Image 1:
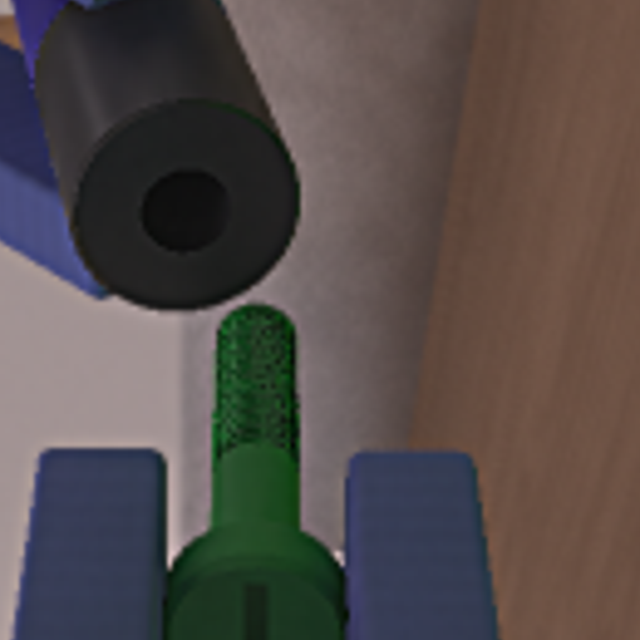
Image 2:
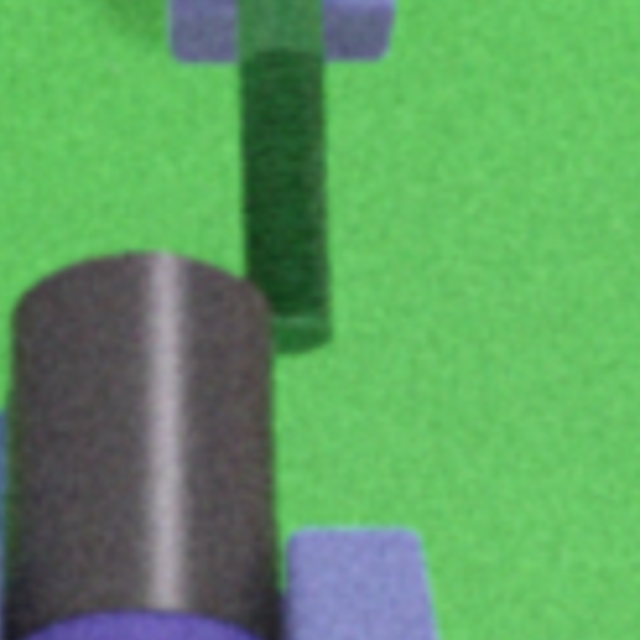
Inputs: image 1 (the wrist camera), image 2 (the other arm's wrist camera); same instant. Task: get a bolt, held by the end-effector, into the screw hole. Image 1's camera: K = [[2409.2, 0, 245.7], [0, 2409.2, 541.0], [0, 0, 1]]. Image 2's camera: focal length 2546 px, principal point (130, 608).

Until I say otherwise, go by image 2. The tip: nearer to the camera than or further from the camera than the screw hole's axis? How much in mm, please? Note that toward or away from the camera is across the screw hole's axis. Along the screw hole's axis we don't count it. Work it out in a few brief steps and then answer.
Image 2: tip at (288, 340), screw hole at (140, 322)
Image 1: tip at (256, 337), screw hole at (186, 211)
Let g be the gap along the axis, d the offset away from image 2's camera, and s the offset to the right in image 2
s ≈ 9.4 mm
In image 2 it looks -1.2 mm out along the axis: 0.84 g - 0.54 d + 0.02 s = -1.2
In image 1 it looks 1.8 mm across the axis (right is positive): 0.94 d - 0.33 s = 1.8
Solving: g = 1.7 mm, d = 5.2 mm
Answer: 5.2 mm further
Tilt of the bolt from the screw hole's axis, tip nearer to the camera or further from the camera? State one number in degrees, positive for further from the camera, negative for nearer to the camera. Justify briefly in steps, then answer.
Tip at (288, 340)
20 mm back along its center line: (280, 61)
If it were straight, that would be at (280, 90)
The difference has a component of 33.5 px nearer to the camera
At about 9.38 px/mm, that's 33.5 / 9.38 = 3.6 mm
Its tail end leans asin(3.6 / 20) = 10° that way, so its tip points further from the camera
Answer: 10
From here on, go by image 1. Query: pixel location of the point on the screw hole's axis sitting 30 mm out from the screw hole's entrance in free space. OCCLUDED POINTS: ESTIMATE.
(262, 431)
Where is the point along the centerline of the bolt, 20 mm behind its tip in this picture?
(255, 484)
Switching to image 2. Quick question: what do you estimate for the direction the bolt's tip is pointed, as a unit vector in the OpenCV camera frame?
[0.01, 0.96, -0.28]
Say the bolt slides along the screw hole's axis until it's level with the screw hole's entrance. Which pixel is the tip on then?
(289, 362)
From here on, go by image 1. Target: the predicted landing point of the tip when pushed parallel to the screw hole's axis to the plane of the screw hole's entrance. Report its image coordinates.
(252, 325)
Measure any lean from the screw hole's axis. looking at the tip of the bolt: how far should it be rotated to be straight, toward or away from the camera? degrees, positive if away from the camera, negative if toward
-4°
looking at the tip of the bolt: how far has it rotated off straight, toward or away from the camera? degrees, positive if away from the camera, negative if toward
+4°
